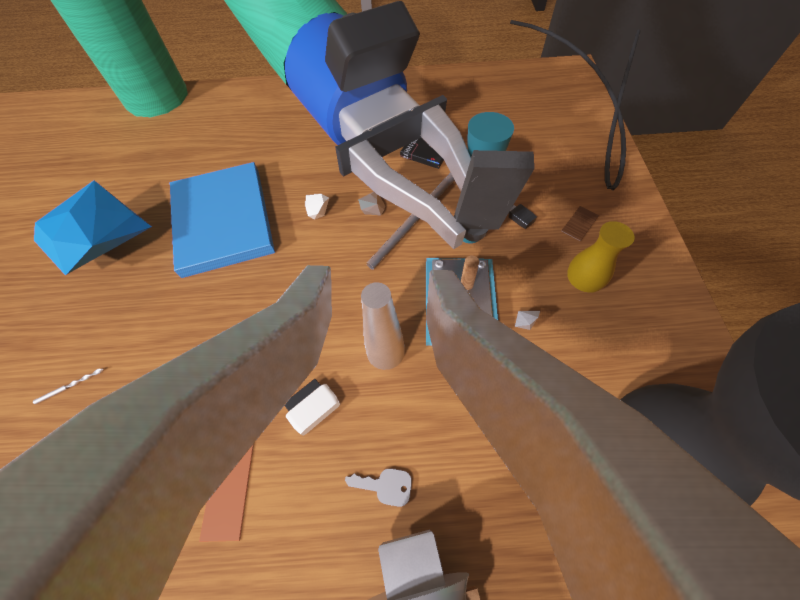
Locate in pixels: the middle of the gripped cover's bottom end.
(473, 229)
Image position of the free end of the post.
(472, 261)
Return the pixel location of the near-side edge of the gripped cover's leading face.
(470, 241)
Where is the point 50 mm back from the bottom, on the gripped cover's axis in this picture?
(490, 190)
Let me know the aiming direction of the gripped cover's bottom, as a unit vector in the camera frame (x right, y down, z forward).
[0.00, 0.24, 0.97]
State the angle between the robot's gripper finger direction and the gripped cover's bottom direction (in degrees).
99 degrees
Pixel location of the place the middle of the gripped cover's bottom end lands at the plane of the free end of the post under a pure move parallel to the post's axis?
(467, 256)
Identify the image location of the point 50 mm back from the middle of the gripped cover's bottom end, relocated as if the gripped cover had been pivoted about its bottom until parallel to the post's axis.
(485, 170)
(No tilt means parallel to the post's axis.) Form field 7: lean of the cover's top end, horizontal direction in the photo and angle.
Right, 5°
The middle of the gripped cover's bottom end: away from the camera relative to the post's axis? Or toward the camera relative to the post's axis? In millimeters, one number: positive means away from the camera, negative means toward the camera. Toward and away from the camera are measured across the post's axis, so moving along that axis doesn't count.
3.3
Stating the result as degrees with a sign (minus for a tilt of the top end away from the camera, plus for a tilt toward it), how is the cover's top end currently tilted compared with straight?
+14°
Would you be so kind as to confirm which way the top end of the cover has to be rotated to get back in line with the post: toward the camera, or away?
Away
